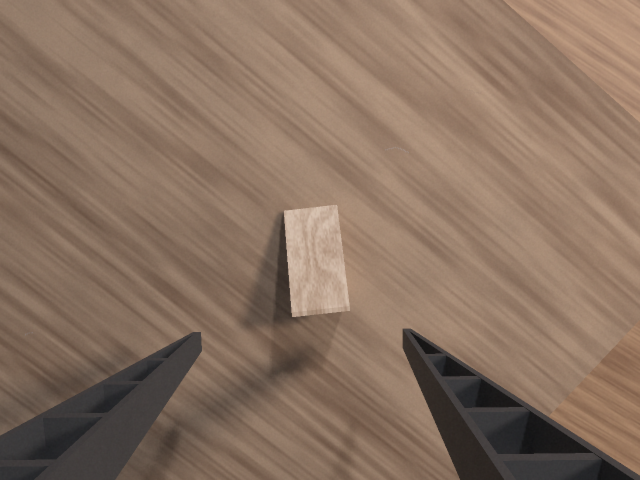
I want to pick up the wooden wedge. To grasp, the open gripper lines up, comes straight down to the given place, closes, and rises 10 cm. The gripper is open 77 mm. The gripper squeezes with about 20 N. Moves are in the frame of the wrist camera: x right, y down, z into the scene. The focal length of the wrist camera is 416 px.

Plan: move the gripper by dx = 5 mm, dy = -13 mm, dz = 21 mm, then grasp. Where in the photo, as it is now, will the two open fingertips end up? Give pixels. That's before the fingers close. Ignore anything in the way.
[225, 300] and [403, 297]

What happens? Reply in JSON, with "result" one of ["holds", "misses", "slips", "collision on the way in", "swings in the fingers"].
{"result": "holds"}

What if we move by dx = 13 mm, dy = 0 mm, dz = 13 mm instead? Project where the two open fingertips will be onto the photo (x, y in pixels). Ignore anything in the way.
[241, 333] and [427, 330]

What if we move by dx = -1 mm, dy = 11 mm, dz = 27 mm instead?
[216, 350] and [388, 347]

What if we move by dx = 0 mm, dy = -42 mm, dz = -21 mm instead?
[184, 231] and [416, 227]

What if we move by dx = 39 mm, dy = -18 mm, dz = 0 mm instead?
[303, 295] and [504, 291]

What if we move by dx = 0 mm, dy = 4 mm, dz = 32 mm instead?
[221, 332] and [388, 330]

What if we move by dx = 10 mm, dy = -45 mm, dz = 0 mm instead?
[227, 224] and [428, 220]
